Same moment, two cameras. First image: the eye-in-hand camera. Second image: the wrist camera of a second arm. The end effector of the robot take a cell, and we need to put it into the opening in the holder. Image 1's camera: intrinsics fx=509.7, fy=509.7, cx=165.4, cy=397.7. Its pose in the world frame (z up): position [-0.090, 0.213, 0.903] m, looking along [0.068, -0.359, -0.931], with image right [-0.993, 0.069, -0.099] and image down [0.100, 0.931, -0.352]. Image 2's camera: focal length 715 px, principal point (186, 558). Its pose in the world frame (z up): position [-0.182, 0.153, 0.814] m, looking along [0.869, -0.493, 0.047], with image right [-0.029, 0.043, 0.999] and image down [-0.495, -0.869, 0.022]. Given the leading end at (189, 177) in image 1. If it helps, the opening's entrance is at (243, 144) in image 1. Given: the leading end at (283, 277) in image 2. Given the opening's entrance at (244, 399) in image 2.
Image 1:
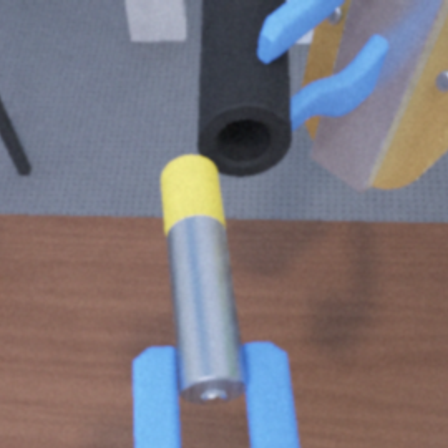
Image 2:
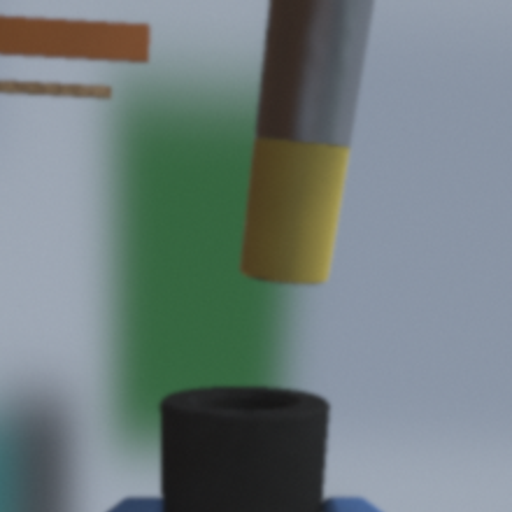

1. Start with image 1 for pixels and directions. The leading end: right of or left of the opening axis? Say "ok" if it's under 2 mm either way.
left

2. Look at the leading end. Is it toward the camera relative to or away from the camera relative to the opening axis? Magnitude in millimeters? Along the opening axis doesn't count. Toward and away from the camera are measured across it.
toward, 5.2 mm

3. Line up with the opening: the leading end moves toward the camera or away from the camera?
away

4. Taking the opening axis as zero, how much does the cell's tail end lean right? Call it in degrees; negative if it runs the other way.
7

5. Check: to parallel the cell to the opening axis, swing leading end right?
yes

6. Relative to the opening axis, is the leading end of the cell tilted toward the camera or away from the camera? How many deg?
away, 5°

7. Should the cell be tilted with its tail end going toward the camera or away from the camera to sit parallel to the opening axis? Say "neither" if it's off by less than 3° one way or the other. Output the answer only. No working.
away
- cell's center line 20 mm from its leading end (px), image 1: (199, 264)
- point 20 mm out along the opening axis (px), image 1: (244, 228)
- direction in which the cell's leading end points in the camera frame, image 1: [-0.07, -0.92, 0.39]
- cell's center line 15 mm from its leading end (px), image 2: (303, 131)
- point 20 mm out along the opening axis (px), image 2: (250, 199)
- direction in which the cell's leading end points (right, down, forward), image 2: [-0.08, 0.87, 0.49]
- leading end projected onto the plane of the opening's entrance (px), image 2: (278, 384)
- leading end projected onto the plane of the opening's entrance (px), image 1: (191, 125)
